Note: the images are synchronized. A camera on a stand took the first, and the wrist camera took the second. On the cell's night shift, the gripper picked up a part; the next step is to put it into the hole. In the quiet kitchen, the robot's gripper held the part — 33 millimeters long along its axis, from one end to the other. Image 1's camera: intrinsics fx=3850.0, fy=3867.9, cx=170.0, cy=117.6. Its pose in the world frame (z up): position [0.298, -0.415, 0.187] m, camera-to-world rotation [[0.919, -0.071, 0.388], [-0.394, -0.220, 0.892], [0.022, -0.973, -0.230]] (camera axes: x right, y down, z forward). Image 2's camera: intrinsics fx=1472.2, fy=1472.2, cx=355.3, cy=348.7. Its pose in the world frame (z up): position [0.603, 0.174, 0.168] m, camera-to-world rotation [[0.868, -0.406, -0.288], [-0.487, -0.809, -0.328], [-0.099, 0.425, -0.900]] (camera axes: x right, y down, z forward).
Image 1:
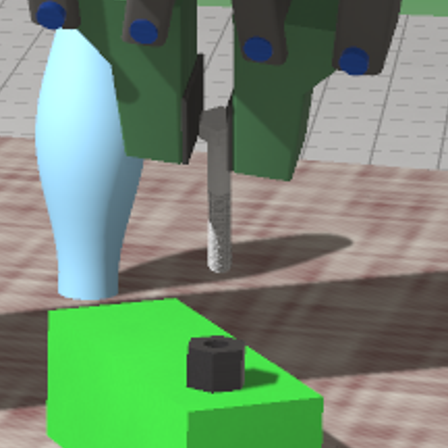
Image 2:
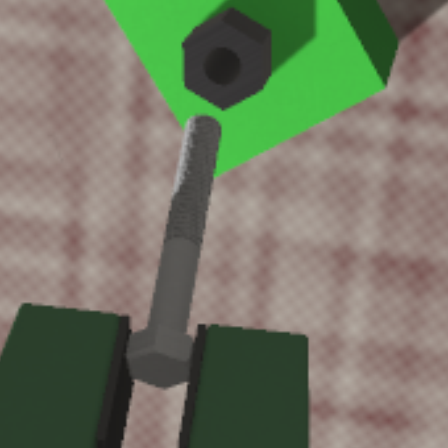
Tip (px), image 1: [220, 265]
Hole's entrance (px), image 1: [216, 343]
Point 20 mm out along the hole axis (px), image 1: [219, 228]
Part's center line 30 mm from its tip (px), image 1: [219, 130]
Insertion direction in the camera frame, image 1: [-0.02, 0.97, 0.23]
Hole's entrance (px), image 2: [222, 66]
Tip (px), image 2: [204, 126]
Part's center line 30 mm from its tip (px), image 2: [163, 348]
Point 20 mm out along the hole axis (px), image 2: [187, 114]
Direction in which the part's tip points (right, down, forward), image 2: [0.07, -0.80, 0.59]
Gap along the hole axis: 14 mm
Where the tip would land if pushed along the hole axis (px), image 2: [227, 90]
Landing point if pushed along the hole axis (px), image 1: [218, 349]
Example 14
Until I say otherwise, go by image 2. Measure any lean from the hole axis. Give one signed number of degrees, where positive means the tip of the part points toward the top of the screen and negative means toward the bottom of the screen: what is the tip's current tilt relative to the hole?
28
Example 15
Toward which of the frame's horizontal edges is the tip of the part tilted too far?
Toward the top edge
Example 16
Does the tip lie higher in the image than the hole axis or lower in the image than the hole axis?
Lower
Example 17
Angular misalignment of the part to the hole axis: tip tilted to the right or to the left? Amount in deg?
Left, 1°
